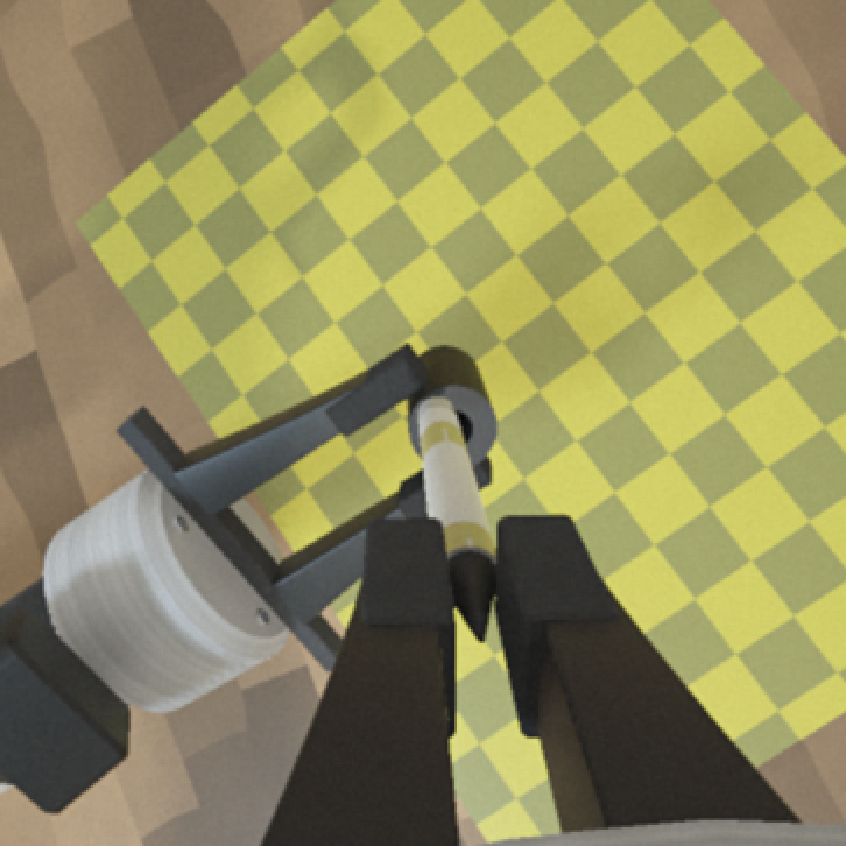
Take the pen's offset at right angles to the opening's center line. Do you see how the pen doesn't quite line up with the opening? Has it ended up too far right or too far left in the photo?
It's ended up too far left.
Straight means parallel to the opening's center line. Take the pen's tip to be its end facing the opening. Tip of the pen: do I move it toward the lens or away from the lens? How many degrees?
Toward the lens, 5°
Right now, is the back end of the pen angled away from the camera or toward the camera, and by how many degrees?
Toward the camera, 5 degrees
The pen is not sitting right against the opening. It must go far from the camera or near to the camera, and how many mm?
Far from the camera, by 8.3 mm.
